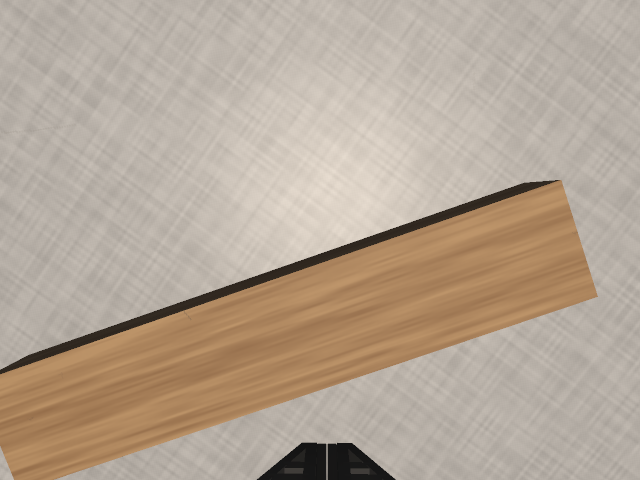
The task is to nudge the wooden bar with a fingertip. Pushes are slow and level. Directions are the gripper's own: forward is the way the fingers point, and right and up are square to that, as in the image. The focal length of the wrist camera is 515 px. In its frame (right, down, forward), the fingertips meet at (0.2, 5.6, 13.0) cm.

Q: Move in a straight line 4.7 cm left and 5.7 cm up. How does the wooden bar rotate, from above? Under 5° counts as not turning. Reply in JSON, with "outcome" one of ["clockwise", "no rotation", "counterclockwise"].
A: {"outcome": "clockwise"}

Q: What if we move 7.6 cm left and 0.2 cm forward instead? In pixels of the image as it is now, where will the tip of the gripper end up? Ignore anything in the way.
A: (32, 453)
